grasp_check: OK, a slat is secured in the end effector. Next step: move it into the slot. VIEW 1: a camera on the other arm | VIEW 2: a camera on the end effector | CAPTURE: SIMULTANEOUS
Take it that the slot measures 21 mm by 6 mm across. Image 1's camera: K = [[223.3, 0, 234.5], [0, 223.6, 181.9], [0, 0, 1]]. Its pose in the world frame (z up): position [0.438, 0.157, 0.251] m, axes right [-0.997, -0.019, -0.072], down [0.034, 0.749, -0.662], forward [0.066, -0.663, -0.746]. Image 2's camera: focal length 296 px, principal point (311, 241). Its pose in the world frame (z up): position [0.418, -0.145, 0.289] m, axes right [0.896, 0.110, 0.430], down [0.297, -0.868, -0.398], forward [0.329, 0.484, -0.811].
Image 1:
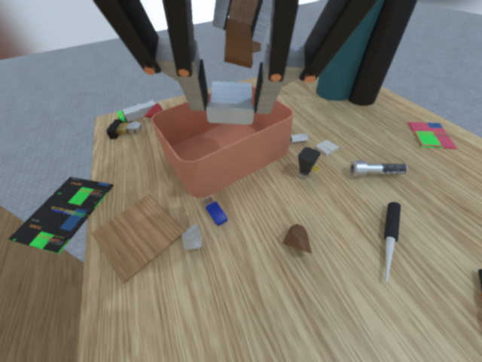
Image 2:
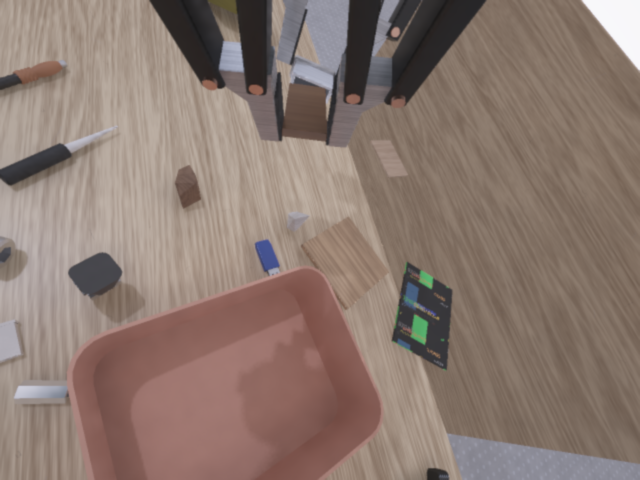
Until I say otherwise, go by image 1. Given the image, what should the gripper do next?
Twist the slat 13 deg clockwise, as seen from its tail end. Shift the slat 3.2 mm to the left and 5.9 mm further from the camera. Then push it straight in.
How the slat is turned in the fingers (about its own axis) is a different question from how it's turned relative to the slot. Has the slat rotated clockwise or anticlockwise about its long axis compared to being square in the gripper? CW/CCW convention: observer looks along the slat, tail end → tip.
Clockwise
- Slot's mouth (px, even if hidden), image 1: (232, 88)
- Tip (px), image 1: (238, 62)
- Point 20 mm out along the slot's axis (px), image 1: (233, 68)
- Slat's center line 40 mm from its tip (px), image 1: (238, 29)
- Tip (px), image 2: (307, 89)
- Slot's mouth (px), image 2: (310, 88)
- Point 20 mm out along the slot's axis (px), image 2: (309, 103)
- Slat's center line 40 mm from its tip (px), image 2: (304, 126)
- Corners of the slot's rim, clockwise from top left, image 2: (295, 76), (329, 90), (325, 100), (292, 86)
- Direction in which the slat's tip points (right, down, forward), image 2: [0.01, -0.75, 0.66]
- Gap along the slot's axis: 18.0 mm
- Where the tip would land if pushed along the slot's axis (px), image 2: (308, 76)
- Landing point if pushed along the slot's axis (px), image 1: (237, 80)
